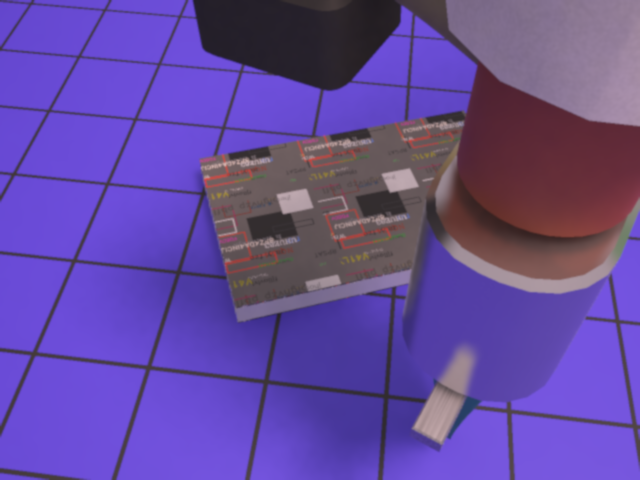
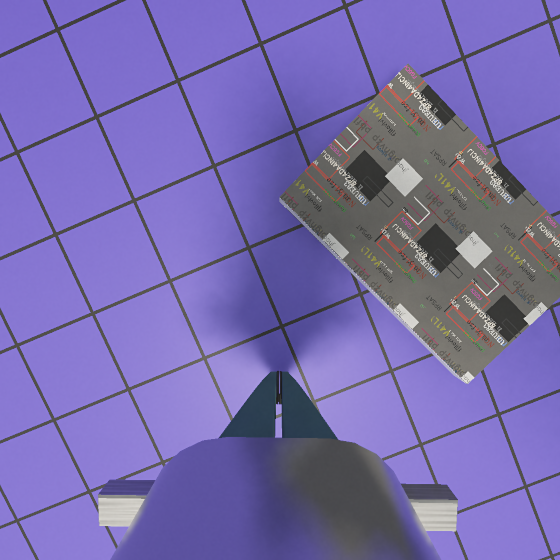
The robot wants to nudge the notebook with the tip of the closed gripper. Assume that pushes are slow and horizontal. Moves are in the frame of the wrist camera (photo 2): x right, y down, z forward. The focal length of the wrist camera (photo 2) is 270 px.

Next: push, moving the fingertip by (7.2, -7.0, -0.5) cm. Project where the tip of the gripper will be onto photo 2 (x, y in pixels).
(405, 255)

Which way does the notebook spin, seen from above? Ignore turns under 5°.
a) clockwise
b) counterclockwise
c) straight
c

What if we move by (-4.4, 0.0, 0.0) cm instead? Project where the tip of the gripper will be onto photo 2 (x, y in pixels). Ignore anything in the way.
(204, 375)

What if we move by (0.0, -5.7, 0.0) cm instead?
(279, 278)
